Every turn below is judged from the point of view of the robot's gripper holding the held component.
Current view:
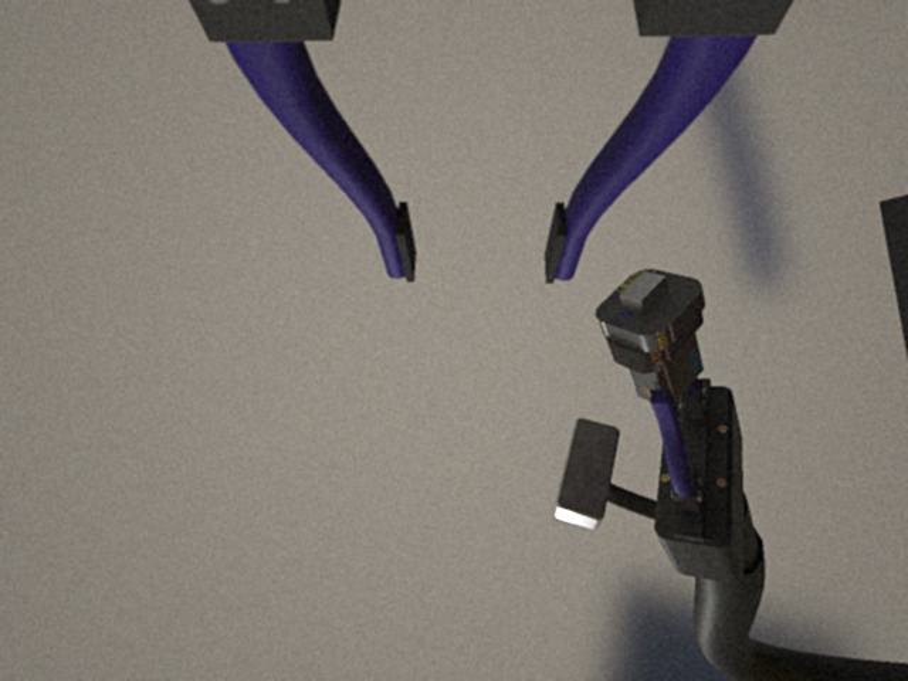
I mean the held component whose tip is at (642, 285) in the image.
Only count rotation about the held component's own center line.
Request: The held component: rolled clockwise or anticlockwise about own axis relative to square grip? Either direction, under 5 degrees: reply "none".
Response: anticlockwise
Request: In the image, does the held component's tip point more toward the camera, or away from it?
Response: toward
